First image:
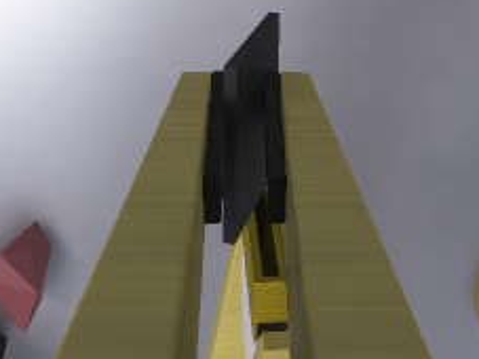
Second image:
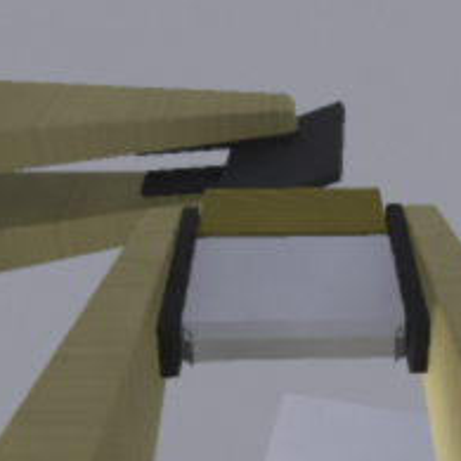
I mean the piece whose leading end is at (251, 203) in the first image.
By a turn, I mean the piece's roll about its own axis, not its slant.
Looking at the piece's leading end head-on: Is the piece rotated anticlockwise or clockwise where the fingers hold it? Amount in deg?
18° anticlockwise
